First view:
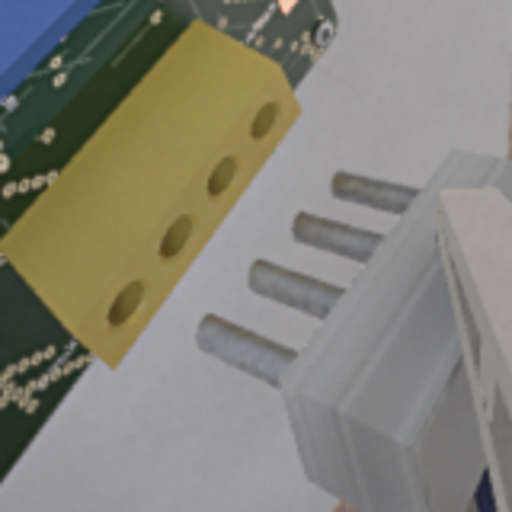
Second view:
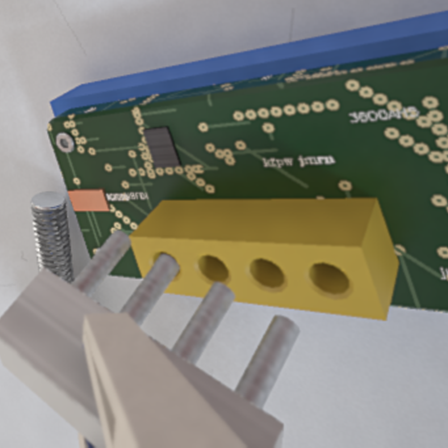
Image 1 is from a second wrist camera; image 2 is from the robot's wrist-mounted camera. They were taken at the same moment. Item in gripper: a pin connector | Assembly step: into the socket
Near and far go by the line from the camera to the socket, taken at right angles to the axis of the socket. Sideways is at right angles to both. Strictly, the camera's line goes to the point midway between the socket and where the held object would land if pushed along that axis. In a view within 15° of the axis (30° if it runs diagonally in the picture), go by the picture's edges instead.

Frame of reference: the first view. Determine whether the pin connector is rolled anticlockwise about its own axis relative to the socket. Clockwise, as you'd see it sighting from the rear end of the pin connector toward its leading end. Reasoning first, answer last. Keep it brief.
Across its leading end, its midline runs from [197, 342] to [344, 177]
Matched to the socket, that would run from [220, 383] to [328, 142]
So it's rolled about 24° clockwise
Final answer: no
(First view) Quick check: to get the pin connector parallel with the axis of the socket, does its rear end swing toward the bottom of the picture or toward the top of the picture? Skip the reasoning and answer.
down
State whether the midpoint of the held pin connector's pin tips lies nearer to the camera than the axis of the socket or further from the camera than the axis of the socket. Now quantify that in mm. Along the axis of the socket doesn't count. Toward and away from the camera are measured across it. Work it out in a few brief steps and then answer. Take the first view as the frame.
The first view: leading end at [279, 250], socket at [202, 208]
The second view: leading end at [195, 276], socket at [237, 272]
Let g be the gap along the axis, d the offset away from the first view's camera, and s the offset downward in the first view
s ≈ -1.5 mm
In the first view it looks 9.5 mm out along the axis: 0.84 g + 0.54 d + 0.01 s = 9.5
In the second view it looks 3.9 mm out along the axis: 0.62 g - 0.53 d - 0.59 s = 3.9
Solving: g = 8.6 mm, d = 4.3 mm
Final answer: 4.3 mm further
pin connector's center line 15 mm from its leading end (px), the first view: [397, 290]
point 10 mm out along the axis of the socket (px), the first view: [267, 260]
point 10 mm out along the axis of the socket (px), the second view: [215, 309]
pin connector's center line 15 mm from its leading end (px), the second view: [142, 356]
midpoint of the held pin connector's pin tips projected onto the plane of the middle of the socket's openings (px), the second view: [215, 247]
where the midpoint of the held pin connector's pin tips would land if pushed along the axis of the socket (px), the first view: [225, 208]
